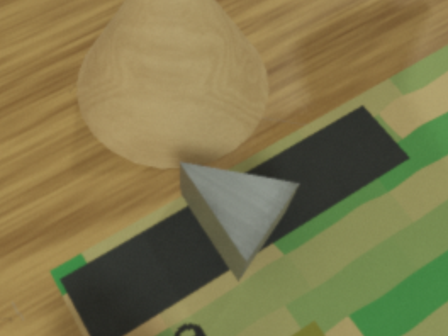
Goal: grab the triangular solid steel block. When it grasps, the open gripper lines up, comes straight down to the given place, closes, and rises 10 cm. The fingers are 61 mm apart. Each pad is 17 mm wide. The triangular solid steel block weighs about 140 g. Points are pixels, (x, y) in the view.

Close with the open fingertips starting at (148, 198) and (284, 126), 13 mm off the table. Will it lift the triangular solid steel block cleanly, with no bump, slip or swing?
Yes.
